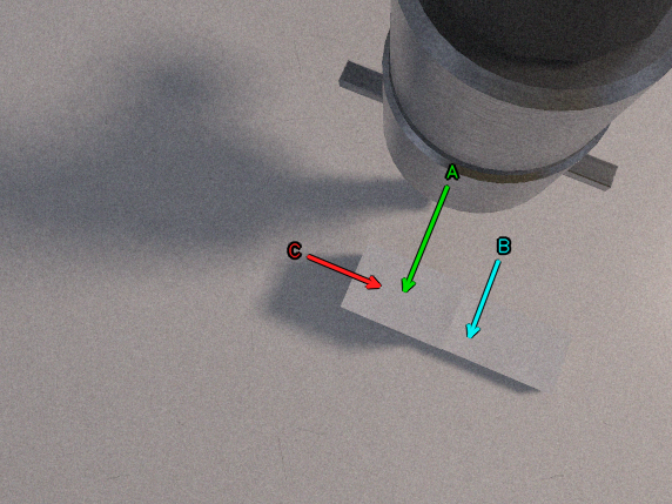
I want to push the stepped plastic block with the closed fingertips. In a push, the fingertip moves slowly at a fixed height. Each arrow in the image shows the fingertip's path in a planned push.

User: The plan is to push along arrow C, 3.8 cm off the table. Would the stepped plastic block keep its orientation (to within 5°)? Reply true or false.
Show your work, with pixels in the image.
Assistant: The push goes from (308, 256) to (378, 285).
In the image, it goes mostly right.
The center of mass is at (431, 309).
The push's line passes through the center of mass.
Pushing right, through the center of mass, slides it with almost no turn.
Answer: true
